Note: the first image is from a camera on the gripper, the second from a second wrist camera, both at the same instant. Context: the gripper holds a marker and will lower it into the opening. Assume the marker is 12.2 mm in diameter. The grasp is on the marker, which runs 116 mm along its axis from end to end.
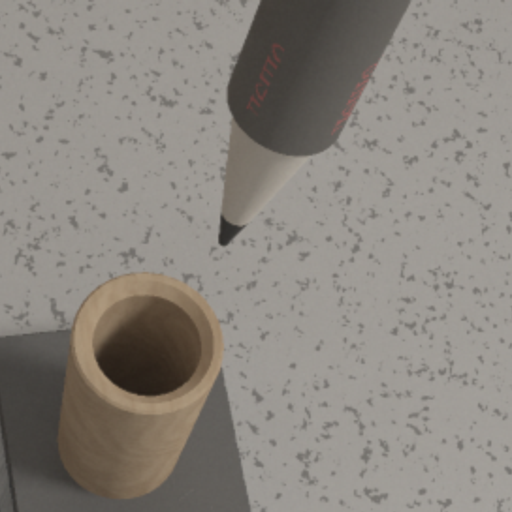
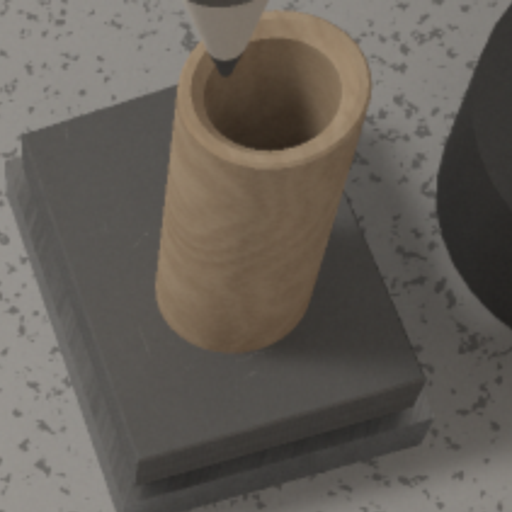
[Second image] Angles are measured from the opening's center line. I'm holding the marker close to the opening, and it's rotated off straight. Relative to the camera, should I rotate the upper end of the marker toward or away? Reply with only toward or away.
away
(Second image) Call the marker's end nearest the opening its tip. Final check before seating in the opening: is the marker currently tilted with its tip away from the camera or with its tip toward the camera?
It is tilted with its tip 10° away from the camera.
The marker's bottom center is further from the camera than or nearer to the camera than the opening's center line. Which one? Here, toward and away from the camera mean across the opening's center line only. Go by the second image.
Nearer
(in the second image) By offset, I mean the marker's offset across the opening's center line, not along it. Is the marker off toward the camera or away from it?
toward
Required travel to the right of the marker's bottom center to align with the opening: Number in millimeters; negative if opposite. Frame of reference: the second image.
+4.7
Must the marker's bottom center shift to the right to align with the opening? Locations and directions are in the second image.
Yes
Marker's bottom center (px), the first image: [223, 242]
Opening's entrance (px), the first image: [148, 341]
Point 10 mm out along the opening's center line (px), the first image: [157, 310]
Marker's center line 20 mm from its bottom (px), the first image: [272, 135]
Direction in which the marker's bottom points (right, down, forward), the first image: [-0.33, 0.41, 0.85]
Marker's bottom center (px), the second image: [225, 71]
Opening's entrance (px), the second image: [273, 86]
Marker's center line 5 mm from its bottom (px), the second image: [226, 46]
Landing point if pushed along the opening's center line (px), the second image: [212, 156]
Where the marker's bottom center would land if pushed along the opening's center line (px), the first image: [204, 292]
